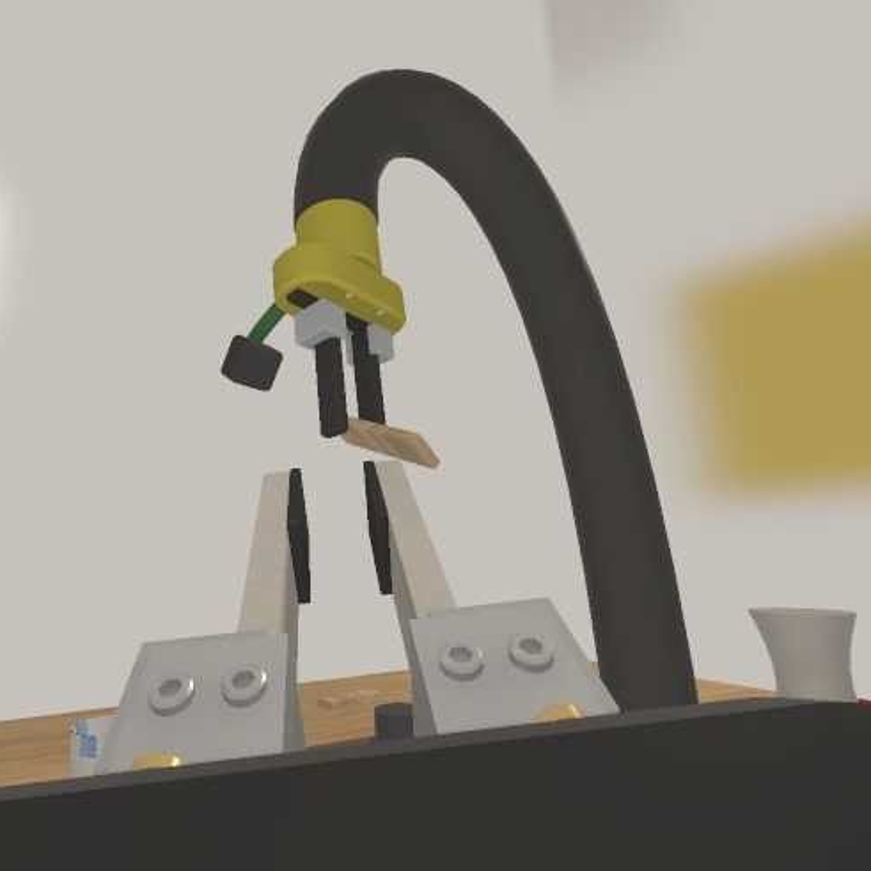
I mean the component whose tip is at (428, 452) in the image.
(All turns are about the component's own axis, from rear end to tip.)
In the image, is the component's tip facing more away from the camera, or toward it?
Toward

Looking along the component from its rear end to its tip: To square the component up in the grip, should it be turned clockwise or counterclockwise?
Clockwise

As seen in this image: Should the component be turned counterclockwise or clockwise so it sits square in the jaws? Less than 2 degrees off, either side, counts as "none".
Counterclockwise
